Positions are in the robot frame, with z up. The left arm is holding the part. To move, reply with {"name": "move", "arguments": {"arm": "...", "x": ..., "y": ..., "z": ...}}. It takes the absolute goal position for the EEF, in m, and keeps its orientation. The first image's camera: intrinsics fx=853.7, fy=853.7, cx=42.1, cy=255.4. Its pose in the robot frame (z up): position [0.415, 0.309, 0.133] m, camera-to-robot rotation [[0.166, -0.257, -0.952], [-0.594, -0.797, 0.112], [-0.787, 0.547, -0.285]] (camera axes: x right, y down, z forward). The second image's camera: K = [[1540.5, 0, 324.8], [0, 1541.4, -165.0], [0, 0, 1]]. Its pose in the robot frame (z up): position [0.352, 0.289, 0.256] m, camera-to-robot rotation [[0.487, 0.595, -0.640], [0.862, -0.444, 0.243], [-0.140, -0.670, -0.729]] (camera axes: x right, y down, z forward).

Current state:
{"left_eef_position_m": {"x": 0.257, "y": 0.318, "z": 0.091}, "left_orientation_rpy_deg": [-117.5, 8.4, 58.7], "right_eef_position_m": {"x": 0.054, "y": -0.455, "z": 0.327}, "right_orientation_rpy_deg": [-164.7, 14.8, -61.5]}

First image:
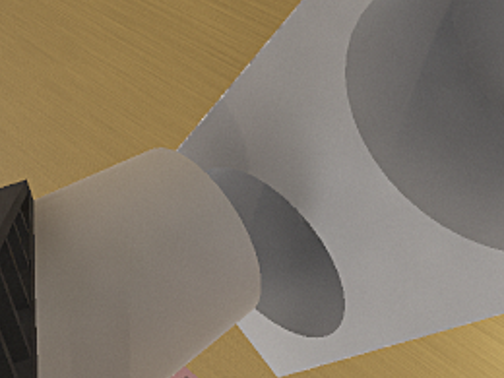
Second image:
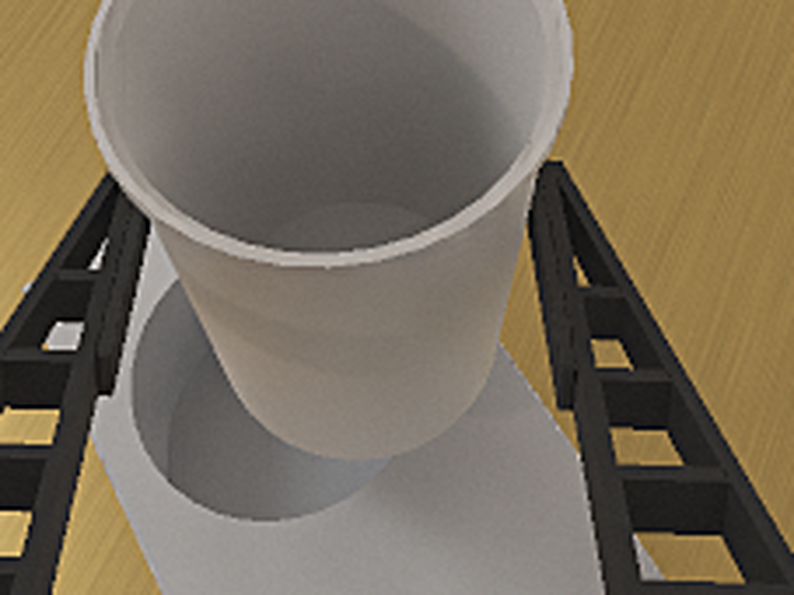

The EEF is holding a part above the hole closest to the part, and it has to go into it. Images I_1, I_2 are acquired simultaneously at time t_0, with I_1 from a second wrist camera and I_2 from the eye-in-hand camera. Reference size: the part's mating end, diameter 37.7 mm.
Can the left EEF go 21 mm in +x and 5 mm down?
{"name": "move", "arguments": {"arm": "left", "x": 0.278, "y": 0.318, "z": 0.086}}
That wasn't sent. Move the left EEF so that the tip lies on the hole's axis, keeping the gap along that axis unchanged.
{"name": "move", "arguments": {"arm": "left", "x": 0.251, "y": 0.306, "z": 0.091}}
